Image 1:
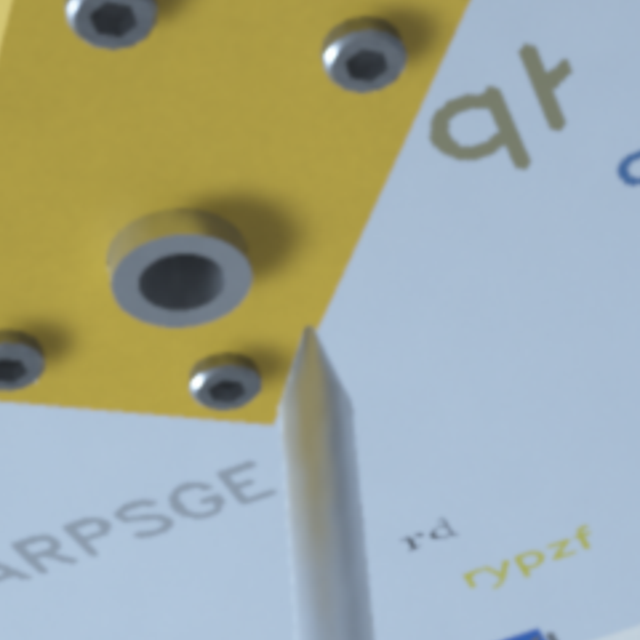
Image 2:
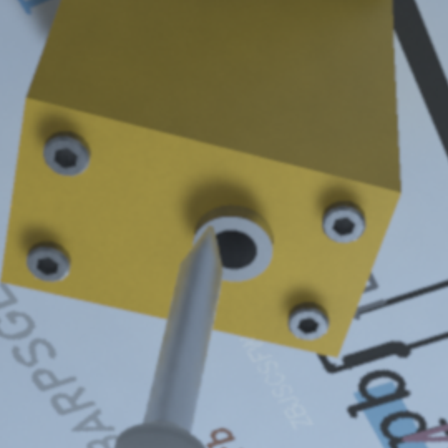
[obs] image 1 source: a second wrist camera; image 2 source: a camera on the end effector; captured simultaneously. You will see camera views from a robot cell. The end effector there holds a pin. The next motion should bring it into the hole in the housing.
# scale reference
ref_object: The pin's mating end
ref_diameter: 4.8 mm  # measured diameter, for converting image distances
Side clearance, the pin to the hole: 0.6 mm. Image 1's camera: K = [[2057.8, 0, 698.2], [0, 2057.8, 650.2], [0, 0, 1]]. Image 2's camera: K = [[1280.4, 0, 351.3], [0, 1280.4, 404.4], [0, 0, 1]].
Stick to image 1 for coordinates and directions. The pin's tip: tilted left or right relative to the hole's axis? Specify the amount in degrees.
Right, 5 degrees
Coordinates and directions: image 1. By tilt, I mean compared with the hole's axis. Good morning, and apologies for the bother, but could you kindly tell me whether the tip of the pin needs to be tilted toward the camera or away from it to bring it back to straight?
Toward
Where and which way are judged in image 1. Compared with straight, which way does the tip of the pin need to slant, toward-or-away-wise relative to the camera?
Toward the camera
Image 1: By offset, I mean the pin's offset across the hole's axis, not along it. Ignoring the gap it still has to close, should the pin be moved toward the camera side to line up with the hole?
No
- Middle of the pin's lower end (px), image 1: [309, 329]
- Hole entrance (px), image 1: [182, 282]
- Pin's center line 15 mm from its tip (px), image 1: [323, 498]
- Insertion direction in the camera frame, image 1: [-0.25, -0.84, 0.48]
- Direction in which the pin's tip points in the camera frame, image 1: [-0.17, -0.81, 0.56]
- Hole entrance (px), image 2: [232, 249]
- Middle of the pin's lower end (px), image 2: [210, 227]
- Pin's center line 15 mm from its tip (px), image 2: [190, 322]
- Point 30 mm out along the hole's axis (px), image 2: [212, 423]
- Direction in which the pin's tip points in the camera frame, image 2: [0.07, -0.75, 0.66]
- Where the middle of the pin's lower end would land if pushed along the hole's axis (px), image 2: [215, 195]
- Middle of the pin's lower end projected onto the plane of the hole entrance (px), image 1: [294, 259]
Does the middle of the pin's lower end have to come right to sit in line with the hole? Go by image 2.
Yes
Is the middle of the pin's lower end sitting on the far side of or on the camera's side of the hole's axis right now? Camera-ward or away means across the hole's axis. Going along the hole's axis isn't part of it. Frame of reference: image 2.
Camera's side
